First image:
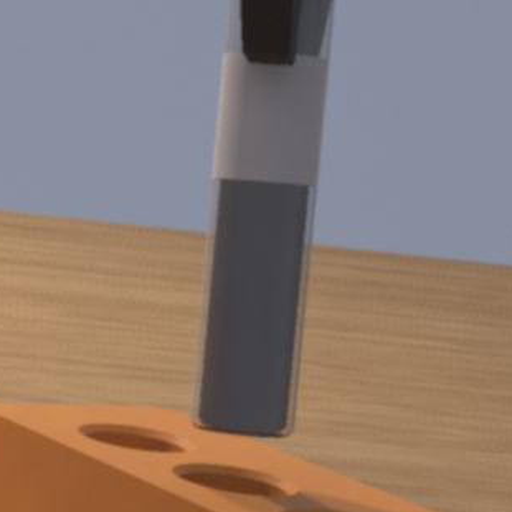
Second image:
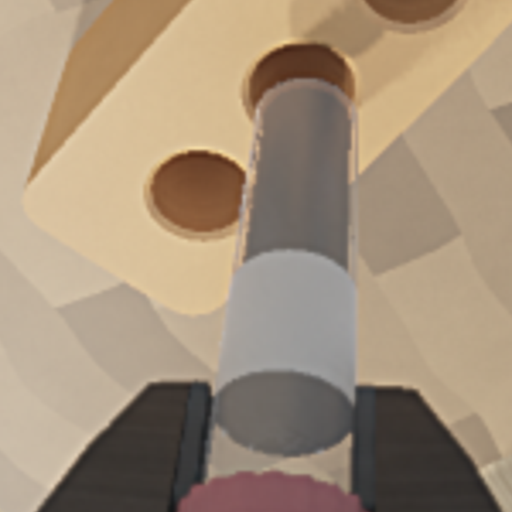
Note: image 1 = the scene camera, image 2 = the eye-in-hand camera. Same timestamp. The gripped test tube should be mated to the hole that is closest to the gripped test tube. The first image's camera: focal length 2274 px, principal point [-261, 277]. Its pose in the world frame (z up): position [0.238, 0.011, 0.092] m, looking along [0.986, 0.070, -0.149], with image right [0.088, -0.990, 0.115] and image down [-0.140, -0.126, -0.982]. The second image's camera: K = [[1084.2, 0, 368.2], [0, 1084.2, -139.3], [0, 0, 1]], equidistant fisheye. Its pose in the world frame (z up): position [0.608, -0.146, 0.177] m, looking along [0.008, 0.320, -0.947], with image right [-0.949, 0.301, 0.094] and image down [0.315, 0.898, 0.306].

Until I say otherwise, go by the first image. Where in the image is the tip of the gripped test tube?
[241, 431]

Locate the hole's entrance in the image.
[234, 479]

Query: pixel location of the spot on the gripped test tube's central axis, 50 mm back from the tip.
[268, 146]

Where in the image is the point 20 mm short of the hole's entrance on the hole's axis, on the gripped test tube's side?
[251, 368]

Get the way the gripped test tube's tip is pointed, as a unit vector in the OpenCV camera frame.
[-0.09, 1.00, 0.04]

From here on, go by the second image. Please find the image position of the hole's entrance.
[302, 92]

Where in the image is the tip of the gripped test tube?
[307, 117]

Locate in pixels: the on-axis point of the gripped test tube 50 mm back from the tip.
[290, 328]

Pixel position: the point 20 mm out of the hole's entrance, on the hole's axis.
[307, 153]

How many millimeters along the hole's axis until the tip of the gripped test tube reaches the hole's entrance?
8.7 mm

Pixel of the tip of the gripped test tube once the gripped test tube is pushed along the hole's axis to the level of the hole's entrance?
[305, 92]

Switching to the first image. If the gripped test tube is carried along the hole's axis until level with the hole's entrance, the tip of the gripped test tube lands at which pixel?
[233, 479]

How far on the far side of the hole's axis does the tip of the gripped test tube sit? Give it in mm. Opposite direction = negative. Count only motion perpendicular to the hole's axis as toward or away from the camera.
-0.5

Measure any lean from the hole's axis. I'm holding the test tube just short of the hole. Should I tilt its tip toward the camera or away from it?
Away from the camera.

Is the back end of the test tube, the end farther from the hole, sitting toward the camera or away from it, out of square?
Away from it

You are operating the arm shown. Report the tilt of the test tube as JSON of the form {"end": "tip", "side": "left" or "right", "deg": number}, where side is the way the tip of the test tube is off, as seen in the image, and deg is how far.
{"end": "tip", "side": "right", "deg": 3}

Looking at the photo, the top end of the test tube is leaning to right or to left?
left

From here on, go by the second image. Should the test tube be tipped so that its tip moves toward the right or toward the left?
Its tip should move toward the left.

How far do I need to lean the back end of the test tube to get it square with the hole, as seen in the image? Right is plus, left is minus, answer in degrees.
6°
